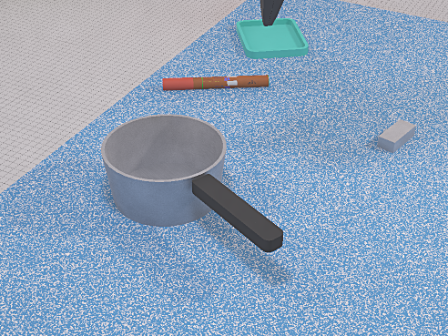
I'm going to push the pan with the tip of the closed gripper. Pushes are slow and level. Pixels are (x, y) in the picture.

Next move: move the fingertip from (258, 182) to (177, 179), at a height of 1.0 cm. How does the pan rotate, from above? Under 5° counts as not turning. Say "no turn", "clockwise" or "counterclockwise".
counterclockwise
